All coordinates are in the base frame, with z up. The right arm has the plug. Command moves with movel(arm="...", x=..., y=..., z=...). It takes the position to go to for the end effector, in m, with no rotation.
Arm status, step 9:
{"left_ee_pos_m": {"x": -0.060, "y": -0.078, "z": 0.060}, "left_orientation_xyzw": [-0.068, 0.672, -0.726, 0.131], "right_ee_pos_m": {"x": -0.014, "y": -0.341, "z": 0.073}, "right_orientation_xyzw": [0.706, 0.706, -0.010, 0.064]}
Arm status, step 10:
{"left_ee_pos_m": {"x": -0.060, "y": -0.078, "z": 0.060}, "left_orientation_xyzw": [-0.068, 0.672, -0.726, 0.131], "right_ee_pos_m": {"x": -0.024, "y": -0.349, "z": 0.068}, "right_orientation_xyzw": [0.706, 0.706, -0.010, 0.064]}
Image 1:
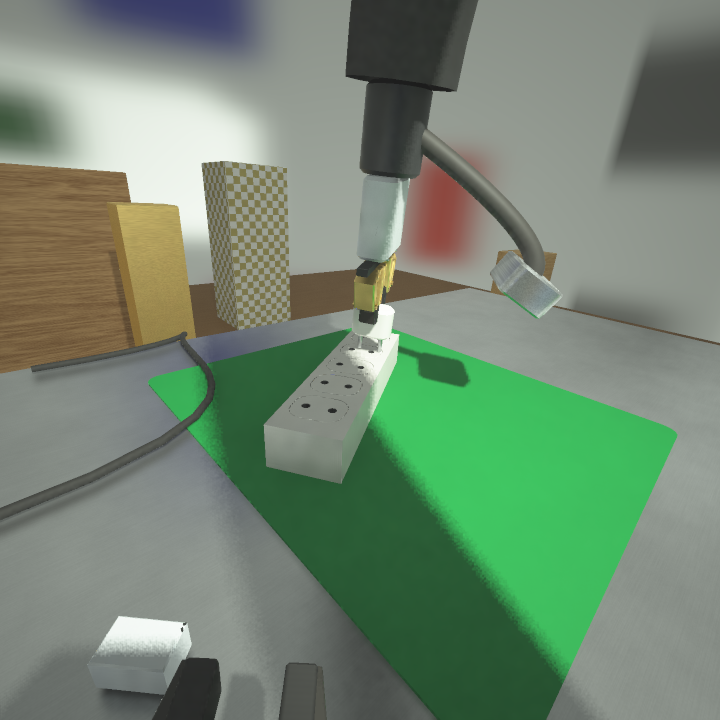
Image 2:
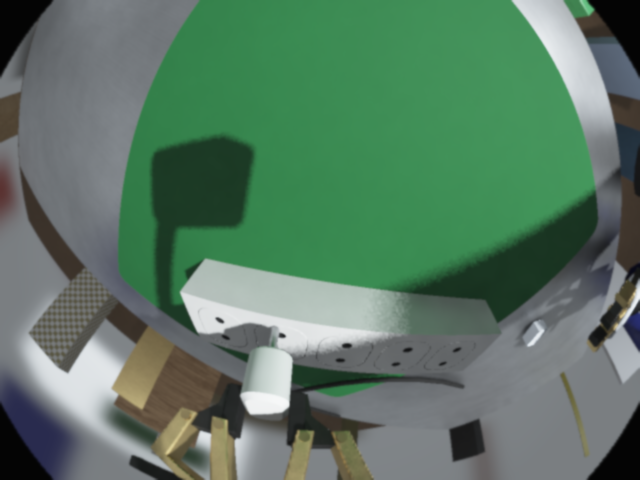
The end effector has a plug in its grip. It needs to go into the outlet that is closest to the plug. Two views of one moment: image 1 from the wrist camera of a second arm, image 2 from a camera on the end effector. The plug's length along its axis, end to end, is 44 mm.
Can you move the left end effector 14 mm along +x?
movel(arm="left", x=-0.046, y=-0.078, z=0.060)

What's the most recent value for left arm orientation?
[-0.068, 0.672, -0.726, 0.131]
